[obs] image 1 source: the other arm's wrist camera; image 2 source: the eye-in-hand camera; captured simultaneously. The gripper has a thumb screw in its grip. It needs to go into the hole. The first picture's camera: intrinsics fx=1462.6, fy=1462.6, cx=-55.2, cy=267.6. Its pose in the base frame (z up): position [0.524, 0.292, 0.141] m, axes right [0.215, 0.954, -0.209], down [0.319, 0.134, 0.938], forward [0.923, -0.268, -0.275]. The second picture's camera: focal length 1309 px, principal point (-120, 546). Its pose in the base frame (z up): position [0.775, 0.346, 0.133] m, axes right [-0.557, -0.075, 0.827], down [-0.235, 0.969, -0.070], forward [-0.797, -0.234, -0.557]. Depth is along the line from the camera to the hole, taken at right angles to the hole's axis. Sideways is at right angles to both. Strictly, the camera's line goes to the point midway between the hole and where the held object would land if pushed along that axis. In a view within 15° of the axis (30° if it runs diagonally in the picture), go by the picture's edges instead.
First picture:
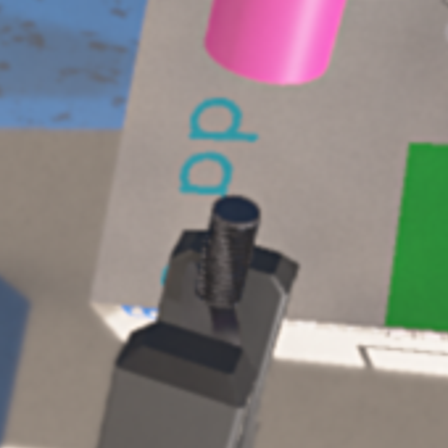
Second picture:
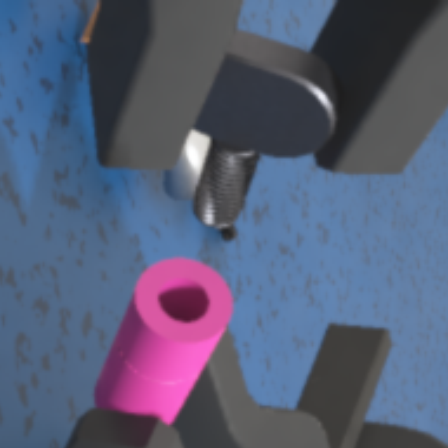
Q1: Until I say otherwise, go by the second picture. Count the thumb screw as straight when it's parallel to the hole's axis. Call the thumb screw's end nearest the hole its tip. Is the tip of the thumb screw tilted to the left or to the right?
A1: The tip is tilted to the right.

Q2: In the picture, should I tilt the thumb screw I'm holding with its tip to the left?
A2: Yes

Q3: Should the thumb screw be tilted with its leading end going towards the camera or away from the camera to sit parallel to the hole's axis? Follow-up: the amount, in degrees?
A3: towards, 3°

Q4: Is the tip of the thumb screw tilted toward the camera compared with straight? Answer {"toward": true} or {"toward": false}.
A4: {"toward": false}

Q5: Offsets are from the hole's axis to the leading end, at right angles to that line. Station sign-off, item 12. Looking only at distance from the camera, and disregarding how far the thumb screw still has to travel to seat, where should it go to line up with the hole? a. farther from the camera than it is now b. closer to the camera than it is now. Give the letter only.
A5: a

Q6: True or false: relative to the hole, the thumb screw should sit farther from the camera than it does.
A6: True
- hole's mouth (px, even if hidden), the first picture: (265, 51)
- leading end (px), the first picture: (237, 209)
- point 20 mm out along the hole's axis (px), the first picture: (222, 229)
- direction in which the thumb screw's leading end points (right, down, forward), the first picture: [0.03, -0.73, -0.69]
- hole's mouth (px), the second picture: (183, 300)
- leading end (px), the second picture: (216, 208)
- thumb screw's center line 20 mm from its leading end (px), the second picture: (259, 69)
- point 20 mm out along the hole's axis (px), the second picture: (236, 191)
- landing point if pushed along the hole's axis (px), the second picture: (170, 306)
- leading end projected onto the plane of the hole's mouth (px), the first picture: (277, 45)

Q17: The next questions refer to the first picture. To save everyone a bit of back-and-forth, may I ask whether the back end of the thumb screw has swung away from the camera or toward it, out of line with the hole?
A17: Away
